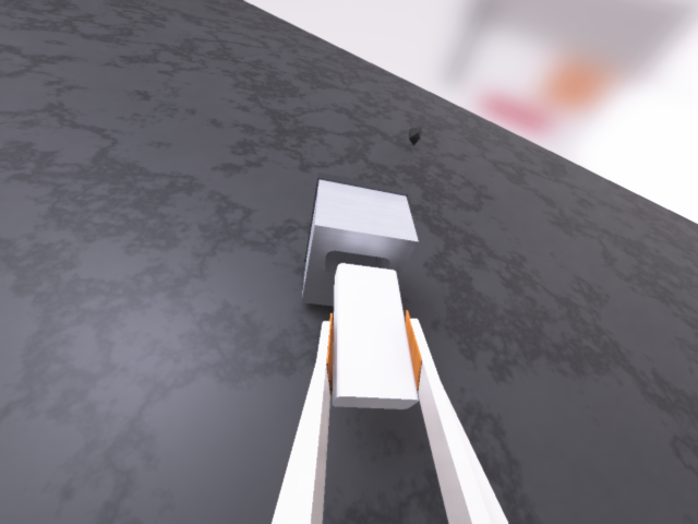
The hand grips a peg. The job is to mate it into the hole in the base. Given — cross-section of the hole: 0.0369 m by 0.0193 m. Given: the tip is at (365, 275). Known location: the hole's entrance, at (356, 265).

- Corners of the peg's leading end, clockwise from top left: (338, 263), (397, 270), (388, 287), (333, 280)
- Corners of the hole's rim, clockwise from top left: (327, 249), (392, 259), (381, 280), (321, 272)
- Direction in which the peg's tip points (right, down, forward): [-0.01, -0.75, 0.66]
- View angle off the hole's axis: 49°
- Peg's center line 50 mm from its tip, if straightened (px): (372, 366)
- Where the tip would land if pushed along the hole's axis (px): (364, 264)

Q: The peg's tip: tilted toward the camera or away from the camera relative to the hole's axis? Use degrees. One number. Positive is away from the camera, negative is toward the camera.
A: 0

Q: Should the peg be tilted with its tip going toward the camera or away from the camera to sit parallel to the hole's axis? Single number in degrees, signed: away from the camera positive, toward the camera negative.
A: 0

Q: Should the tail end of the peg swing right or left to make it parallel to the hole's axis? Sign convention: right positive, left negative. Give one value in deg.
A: 0

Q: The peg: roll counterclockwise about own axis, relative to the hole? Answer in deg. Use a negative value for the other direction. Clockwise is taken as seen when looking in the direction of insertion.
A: +1

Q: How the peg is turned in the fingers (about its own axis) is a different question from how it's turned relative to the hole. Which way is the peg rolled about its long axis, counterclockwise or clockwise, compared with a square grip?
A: Clockwise

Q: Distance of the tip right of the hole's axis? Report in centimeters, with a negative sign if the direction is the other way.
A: +0.45
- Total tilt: 0°
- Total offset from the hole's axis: 0.46 cm
